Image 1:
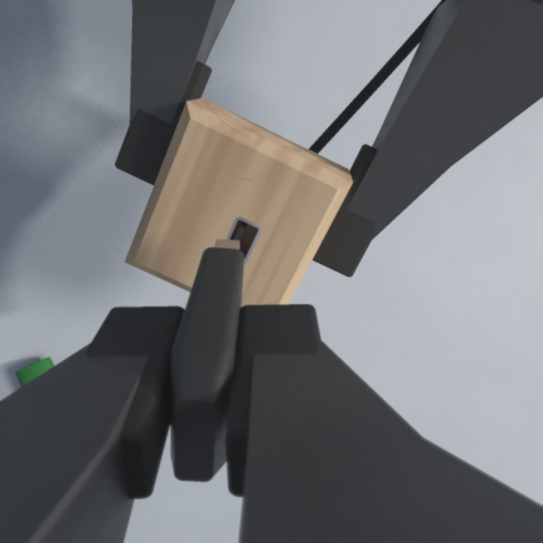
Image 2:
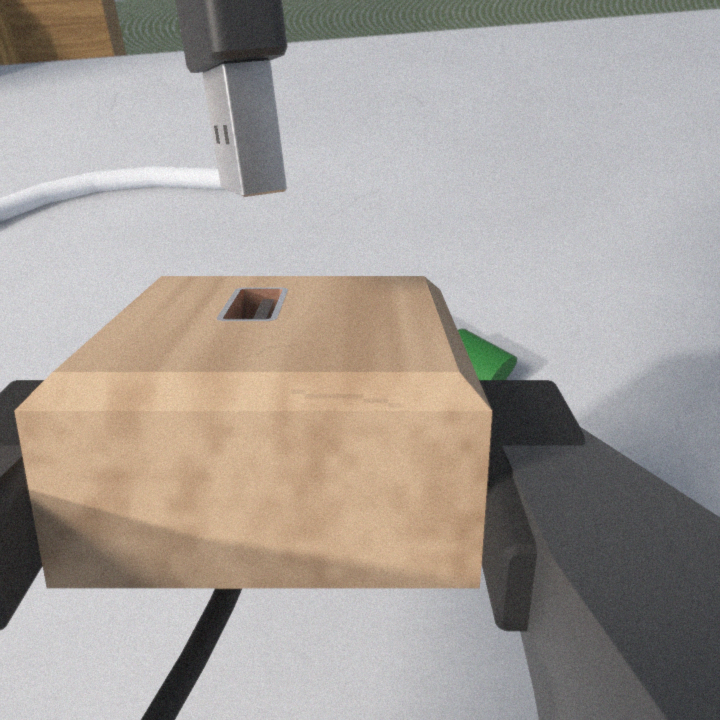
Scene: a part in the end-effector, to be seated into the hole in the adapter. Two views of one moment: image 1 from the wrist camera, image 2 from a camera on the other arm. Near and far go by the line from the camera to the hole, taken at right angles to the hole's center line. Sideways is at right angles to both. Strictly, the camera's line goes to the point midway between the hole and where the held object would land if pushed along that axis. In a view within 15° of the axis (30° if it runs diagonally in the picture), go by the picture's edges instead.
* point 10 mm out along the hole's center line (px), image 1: (230, 263)
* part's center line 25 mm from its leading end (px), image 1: (215, 330)
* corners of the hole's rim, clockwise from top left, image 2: (241, 289), (282, 289), (270, 319), (221, 319)
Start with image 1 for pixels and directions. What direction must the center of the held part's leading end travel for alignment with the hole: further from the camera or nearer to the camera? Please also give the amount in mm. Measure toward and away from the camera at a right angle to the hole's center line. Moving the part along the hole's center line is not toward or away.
0 mm
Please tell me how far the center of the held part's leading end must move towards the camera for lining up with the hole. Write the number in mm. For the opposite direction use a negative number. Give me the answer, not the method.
0
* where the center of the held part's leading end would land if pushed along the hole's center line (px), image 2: (257, 302)
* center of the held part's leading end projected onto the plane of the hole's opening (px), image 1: (235, 249)
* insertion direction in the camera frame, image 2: [0.00, 0.94, 0.34]
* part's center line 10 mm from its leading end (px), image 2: (237, 86)
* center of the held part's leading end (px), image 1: (226, 268)
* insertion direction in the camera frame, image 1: [0.08, -0.34, 0.94]
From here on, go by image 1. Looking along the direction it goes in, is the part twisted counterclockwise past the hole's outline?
Yes.
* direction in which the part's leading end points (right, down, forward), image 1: [-0.01, -0.38, 0.92]
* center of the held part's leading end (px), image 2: (252, 189)
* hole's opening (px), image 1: (237, 248)
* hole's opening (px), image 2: (254, 303)
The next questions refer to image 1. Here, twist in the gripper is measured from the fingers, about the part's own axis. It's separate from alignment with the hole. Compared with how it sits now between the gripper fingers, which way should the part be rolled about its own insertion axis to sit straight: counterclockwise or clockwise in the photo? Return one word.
counterclockwise
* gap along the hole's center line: 12 mm
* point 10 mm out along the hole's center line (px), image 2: (249, 209)
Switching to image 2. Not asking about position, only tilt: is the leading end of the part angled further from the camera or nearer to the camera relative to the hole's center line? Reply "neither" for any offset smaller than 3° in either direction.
neither
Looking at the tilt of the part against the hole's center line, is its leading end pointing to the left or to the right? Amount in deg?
6° right
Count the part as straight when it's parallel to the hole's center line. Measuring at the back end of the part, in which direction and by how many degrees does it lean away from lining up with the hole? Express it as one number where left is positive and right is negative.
+6°
